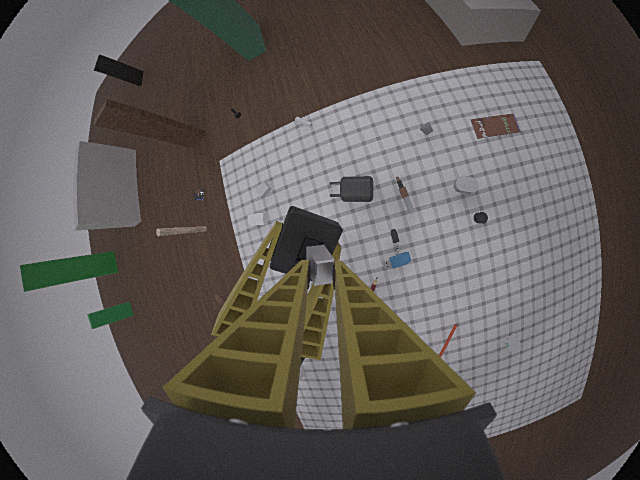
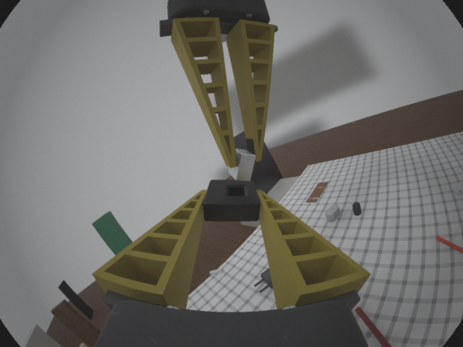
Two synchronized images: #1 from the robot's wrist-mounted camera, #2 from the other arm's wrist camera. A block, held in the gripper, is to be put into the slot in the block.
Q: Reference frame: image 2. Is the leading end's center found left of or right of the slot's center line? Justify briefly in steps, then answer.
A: Leading end at (238, 177), slot at (236, 189)
Gap along the axis ≈ 10.2 mm
Pushed straight in, it lands at (238, 188)
Its miss has a component of 1.6 px right
Scale that way ≈ 1.19 px/mm
Offset = 1.6 / 1.19 = 1.3 mm
So: Right
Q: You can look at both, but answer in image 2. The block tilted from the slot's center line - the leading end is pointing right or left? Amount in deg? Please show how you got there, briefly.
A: Leading end at (238, 177)
20 mm back along its center line: (243, 154)
If it were straight, that would be at (238, 153)
The difference has a component of 4.9 px right
At about 1.25 px/mm, that's 4.9 / 1.25 = 3.9 mm
Its back end leans asin(3.9 / 20) = 11° that way, so its leading end points left
So: 11 degrees left
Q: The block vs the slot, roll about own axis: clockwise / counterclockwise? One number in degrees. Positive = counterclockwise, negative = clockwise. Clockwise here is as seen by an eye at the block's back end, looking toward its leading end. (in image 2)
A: +21
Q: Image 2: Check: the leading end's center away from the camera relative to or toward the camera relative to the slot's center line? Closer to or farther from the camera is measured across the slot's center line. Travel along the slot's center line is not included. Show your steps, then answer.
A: Image 2: leading end at (238, 177), slot at (236, 189)
Image 1: leading end at (314, 256), slot at (310, 253)
Let g be the gap along the axis, d the offset away from image 2's camera, and s the offset to the right in image 2
s ≈ 1.4 mm
In image 2 it looks 10.4 mm out along the axis: 0.92 g + 0.4 d = 10.4
In image 1 it looks 3.0 mm out along the axis: 0.42 g - 0.75 d + 0.51 s = 3.0
Solving: g = 10.2 mm, d = 2.6 mm
So: Away
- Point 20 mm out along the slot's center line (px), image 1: (312, 265)
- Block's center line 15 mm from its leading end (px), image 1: (321, 267)
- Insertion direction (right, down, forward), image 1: [-0.12, -0.36, 0.92]
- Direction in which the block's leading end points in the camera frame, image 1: [-0.30, -0.42, 0.86]
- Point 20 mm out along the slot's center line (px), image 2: (236, 166)
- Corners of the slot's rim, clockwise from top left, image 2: (228, 185), (243, 185), (245, 194), (228, 194)
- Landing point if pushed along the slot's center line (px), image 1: (313, 250)
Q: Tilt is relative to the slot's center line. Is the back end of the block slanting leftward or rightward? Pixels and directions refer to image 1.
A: It slants rightward.
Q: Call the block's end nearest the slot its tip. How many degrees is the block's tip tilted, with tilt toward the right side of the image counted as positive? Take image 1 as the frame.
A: -9°
